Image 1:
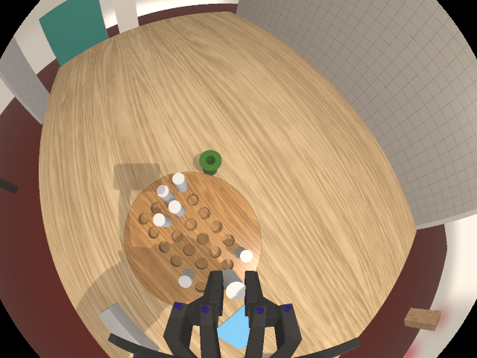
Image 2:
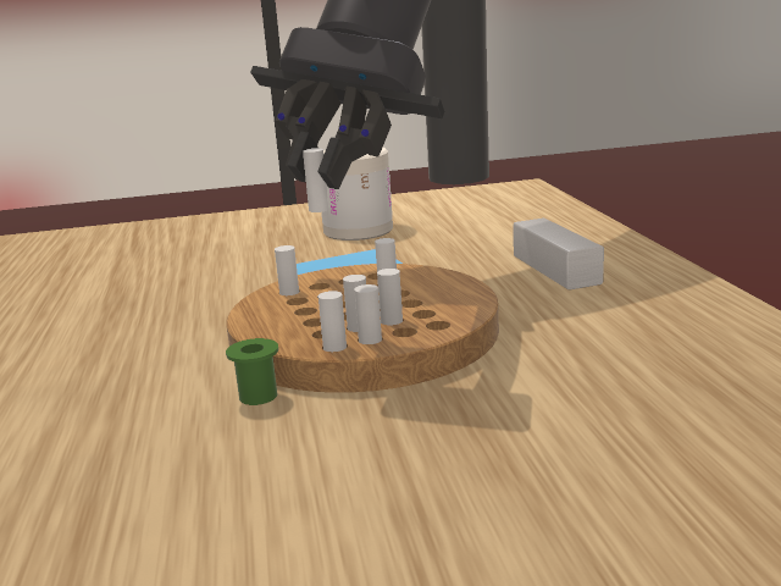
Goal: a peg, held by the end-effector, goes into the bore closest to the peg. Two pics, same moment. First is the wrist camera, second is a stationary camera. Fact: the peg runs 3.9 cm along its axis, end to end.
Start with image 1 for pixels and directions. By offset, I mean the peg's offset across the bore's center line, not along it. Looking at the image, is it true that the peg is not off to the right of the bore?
Yes

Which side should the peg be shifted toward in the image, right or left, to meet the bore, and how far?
Right, 5.3 mm
